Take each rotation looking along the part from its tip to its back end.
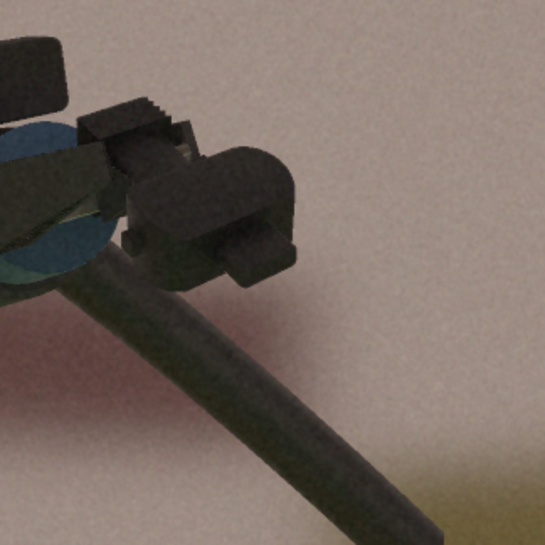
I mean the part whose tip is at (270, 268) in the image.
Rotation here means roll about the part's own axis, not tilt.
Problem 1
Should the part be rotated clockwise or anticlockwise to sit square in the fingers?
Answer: clockwise
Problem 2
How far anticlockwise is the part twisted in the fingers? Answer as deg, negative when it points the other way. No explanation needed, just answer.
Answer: 6
